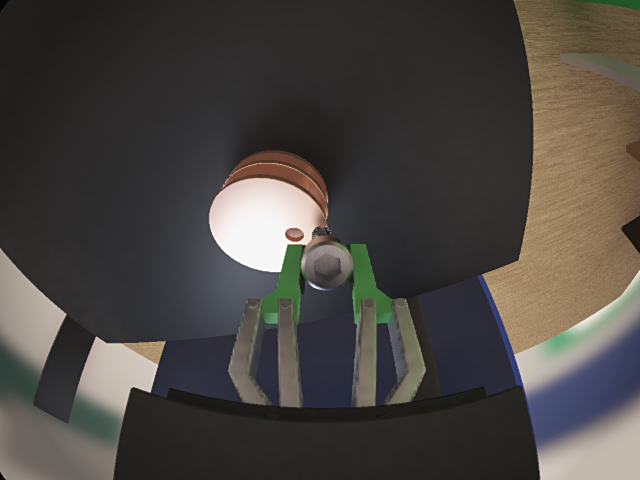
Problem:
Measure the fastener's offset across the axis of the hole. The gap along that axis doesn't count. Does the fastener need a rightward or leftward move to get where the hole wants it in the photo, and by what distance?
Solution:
Leftward, 22 mm
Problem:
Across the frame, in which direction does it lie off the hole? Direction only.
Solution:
right
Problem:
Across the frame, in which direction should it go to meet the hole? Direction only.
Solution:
left
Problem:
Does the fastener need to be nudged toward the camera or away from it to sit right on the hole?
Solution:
Away from it
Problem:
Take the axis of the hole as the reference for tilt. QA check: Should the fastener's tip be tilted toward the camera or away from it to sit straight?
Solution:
The tip should be tilted 31° toward the camera.
